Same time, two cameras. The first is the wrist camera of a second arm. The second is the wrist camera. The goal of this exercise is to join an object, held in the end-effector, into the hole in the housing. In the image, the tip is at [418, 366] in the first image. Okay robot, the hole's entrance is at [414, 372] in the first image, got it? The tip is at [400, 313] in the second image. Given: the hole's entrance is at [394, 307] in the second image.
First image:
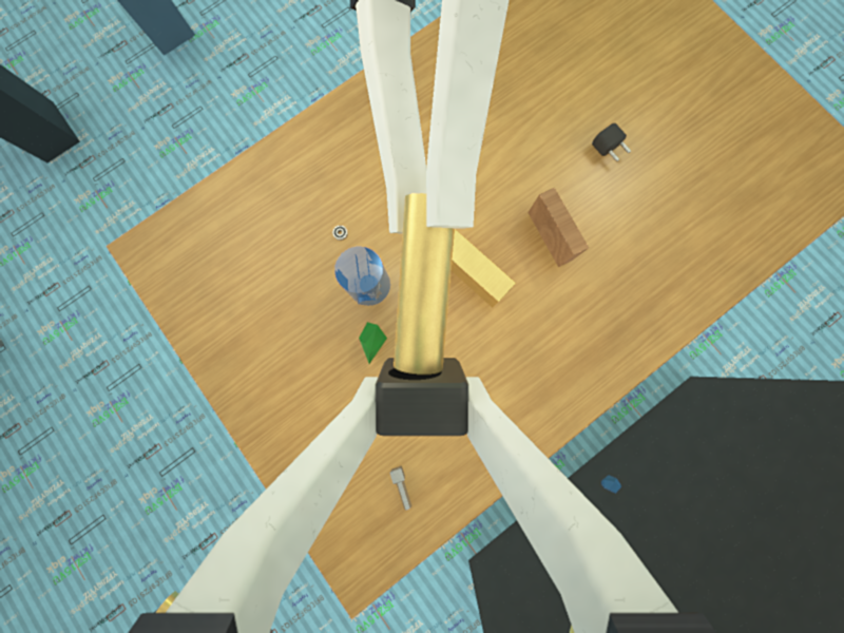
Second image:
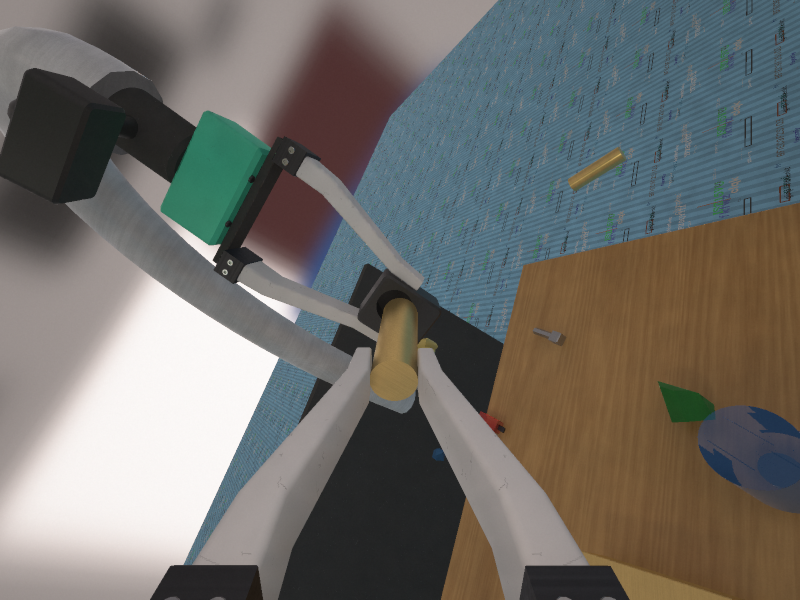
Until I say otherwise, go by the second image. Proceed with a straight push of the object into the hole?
No. Tilt the object's back end 3° right and 3° towards the camera, pivoting on its tip. Shift the object 3.8 mm left and 4.3 mm towards the camera. Then push it straight in.
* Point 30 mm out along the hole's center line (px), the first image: [414, 304]
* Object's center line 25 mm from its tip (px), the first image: [422, 312]
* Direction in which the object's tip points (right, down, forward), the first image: [-0.08, 0.99, 0.14]
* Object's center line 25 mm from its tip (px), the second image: [398, 331]
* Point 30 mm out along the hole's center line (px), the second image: [394, 325]
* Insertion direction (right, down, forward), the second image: [-0.01, -0.33, 0.94]
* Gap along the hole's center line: 1.0 mm
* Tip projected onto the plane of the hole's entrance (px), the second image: [400, 313]
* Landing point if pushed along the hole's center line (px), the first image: [418, 368]

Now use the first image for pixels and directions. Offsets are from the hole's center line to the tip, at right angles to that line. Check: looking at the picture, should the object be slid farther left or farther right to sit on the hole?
Farther left

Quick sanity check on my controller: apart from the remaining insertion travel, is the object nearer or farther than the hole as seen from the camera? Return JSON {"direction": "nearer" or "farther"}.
{"direction": "farther"}

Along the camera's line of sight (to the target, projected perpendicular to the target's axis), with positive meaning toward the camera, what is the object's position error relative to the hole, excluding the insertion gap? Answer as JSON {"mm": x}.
{"mm": -5.6}

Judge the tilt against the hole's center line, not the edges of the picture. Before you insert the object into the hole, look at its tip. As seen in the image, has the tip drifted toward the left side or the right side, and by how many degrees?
The left side, 4 degrees

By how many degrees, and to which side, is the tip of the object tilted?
4° to the left
